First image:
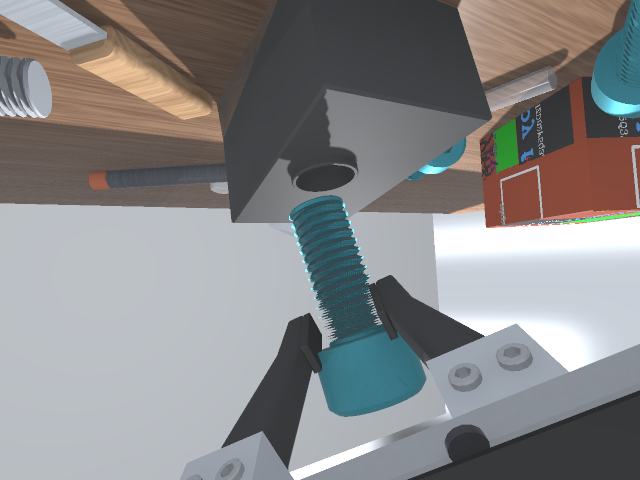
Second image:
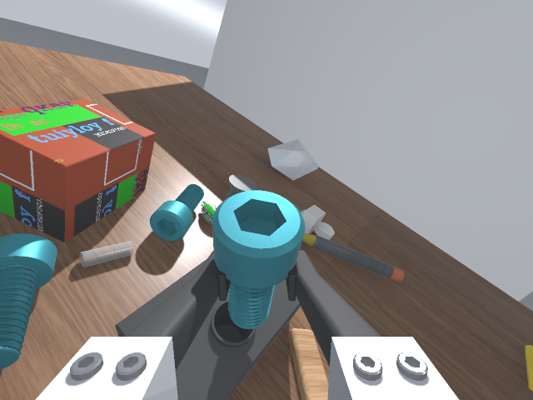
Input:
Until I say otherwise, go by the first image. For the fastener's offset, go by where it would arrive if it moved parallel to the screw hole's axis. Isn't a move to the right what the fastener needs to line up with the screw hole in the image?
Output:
Yes
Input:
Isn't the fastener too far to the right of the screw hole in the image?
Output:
No
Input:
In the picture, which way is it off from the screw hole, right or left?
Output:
left
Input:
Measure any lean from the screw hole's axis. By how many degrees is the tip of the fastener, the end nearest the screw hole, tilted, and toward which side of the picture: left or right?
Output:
8° to the left
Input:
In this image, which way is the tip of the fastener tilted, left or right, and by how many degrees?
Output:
Left, 8 degrees
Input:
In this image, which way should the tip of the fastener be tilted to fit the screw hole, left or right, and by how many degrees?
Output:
Right, 8 degrees
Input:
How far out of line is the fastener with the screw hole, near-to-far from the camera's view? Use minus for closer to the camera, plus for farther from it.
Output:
+3.3 mm
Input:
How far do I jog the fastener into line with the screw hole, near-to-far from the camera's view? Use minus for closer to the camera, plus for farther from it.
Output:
-3.3 mm
